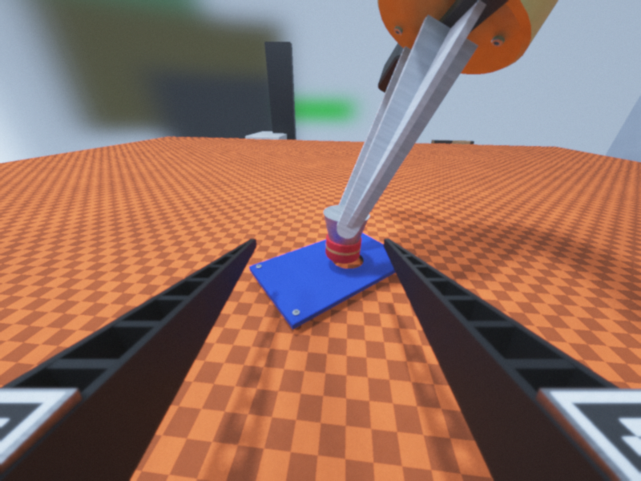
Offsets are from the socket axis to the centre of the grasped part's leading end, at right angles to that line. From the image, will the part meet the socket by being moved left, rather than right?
No
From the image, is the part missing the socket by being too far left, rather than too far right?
Yes
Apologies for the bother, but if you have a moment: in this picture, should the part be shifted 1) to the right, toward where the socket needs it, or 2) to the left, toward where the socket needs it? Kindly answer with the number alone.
1
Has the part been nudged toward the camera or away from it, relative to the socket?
Toward it
